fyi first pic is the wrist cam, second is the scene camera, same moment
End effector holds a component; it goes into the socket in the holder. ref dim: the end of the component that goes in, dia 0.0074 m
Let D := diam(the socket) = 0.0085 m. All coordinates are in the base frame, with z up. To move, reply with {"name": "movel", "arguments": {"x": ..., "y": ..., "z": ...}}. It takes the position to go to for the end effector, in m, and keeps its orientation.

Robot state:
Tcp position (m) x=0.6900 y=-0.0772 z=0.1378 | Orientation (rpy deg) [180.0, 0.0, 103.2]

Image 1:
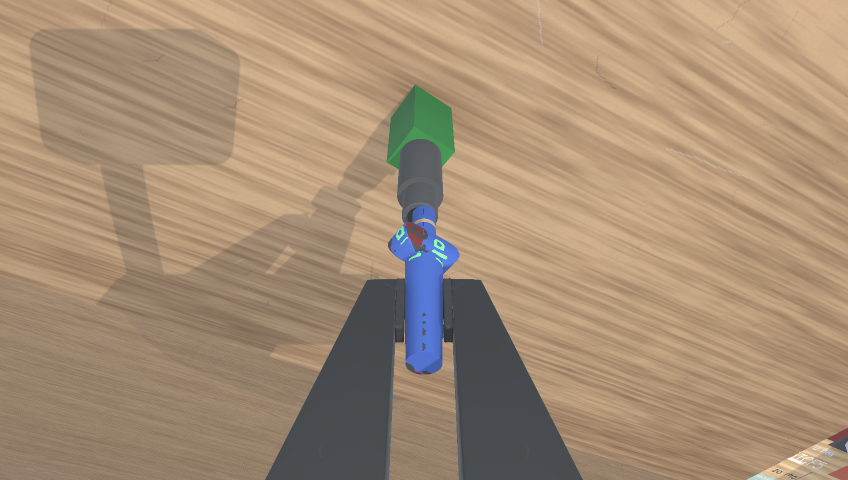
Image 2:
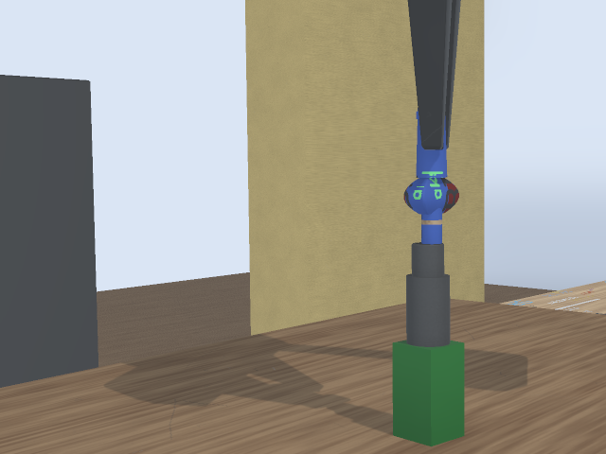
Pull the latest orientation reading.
[180.0, 0.0, 103.2]
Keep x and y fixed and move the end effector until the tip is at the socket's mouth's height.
{"name": "movel", "arguments": {"x": 0.6900, "y": -0.0772, "z": 0.1377}}
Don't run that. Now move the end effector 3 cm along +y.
{"name": "movel", "arguments": {"x": 0.6900, "y": -0.0472, "z": 0.1378}}
